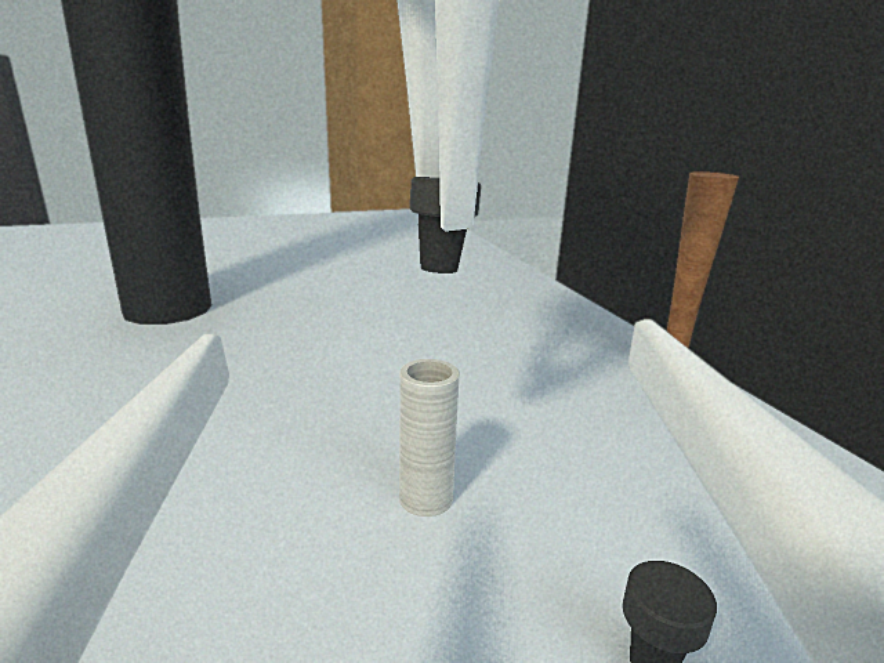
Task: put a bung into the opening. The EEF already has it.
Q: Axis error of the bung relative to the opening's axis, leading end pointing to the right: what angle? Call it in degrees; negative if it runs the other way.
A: -3
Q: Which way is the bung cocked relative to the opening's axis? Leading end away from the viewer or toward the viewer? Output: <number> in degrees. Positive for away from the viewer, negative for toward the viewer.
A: -6
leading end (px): (439, 269)
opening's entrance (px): (429, 371)
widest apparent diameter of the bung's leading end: 37 px
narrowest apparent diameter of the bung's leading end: 7 px
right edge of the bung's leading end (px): (457, 270)
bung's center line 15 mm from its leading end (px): (442, 233)
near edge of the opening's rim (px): (429, 382)
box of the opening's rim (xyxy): [407, 361, 452, 382]
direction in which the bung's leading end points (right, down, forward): [-0.08, 0.95, 0.31]
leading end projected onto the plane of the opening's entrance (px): (435, 370)
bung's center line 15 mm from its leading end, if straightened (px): (440, 233)
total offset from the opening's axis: 2.9 mm
